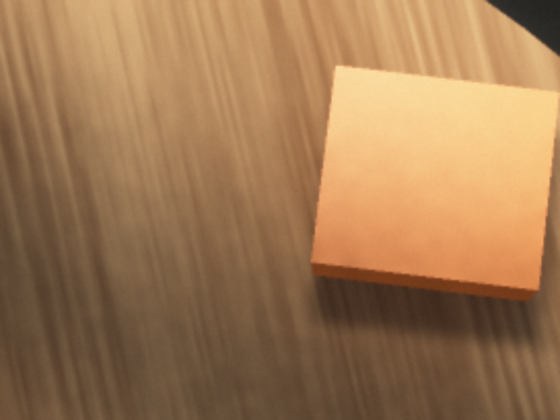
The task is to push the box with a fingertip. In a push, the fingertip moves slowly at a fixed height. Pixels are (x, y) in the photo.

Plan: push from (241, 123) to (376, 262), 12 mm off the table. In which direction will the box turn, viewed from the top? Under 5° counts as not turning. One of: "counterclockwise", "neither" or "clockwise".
counterclockwise
